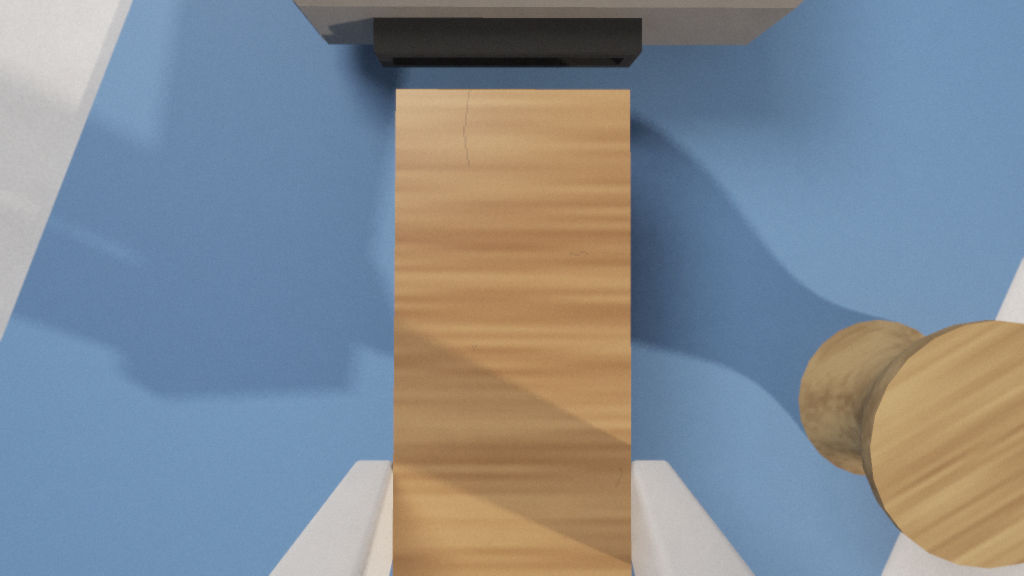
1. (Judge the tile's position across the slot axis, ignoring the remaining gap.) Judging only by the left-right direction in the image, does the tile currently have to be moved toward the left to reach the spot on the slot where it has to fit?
Yes
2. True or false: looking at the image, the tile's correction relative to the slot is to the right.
False
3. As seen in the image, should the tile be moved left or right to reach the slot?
Left
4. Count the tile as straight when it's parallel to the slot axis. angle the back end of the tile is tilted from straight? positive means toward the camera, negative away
+5°
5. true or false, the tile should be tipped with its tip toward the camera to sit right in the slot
true
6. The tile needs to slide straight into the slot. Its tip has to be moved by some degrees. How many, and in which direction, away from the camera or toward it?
5 degrees, toward the camera.
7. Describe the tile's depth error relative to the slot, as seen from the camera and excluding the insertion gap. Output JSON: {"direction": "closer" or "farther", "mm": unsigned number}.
{"direction": "closer", "mm": 3.6}
